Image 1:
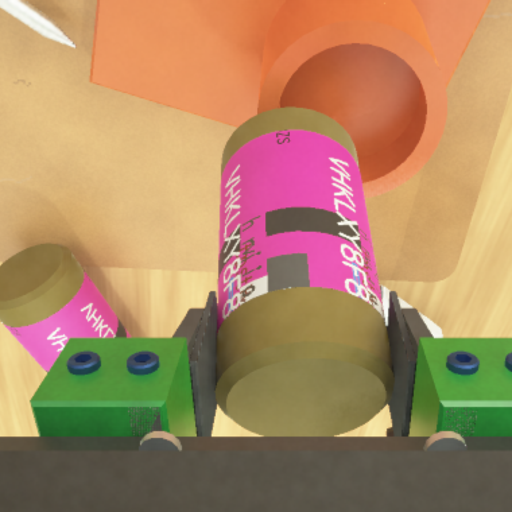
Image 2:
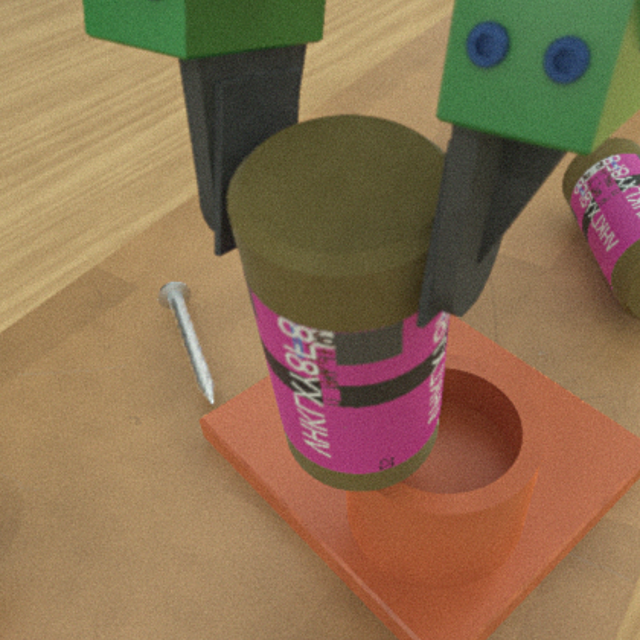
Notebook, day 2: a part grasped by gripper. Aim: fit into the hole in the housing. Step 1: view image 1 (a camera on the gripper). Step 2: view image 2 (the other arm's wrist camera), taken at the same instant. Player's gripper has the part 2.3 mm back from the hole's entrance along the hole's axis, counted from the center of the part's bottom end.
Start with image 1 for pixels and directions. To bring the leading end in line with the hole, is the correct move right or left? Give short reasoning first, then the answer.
Leading end at (289, 161), hole at (351, 119)
Gap along the axis ≈ 2.3 mm
Pushed straight in, it lands at (289, 157)
Its miss has a component of 63.8 px left
Scale that way ≈ 4.12 px/mm
Offset = 63.8 / 4.12 = 15.5 mm
Answer: Right
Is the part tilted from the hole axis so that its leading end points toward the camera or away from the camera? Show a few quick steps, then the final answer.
If it were straight, the part would be seen about 31° from end-on
It's seen about 38° from end-on
Its tail end leans 38 - 31 = 7° away from the camera, so its leading end points toward the camera
Answer: Toward
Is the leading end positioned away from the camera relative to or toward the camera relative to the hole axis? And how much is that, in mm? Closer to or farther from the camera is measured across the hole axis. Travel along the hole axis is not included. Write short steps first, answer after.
Image 1: leading end at (289, 161), hole at (351, 119)
Image 2: leading end at (361, 425), hole at (442, 425)
Let g be the gap along the axis, d the offset away from image 1's camera, and s the offset to the right in image 1
s ≈ -15.5 mm
In image 1 it looks 7.6 mm out along the axis: 0.46 g + 0.88 d + 0.09 s = 7.6
In image 2 it looks -1.8 mm out along the axis: 0.62 g - 0.75 d - 0.23 s = -1.8
Solving: g = 2.3 mm, d = 9.0 mm
Answer: Away, 9.0 mm
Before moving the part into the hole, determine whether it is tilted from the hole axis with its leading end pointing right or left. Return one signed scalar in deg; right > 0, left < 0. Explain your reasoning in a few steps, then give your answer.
Leading end at (289, 161)
50 mm back along its center line: (300, 322)
If it were straight, that would be at (285, 299)
The difference has a component of 13.0 px right
At about 5.1 px/mm, that's 13.0 / 5.1 = 2.5 mm
Its tail end leans asin(2.5 / 50) = 3° that way, so its leading end points left
Answer: -3
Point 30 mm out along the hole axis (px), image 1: (359, 190)
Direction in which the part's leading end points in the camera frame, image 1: [-0.06, -0.81, 0.59]
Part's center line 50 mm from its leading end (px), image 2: (350, 269)
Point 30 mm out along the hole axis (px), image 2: (451, 328)
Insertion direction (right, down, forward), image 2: [0.02, 0.70, 0.71]
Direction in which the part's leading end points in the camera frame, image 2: [0.03, 0.59, 0.81]
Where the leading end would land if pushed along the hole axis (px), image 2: (361, 431)
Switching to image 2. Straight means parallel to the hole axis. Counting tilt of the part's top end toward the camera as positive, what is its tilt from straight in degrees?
8°
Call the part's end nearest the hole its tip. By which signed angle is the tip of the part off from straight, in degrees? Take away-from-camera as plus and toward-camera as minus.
+8°
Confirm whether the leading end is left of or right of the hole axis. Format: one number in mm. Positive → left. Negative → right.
+17.8
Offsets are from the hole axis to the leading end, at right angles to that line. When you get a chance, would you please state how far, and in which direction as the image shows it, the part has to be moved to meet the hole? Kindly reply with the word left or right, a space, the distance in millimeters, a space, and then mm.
right 17.8 mm
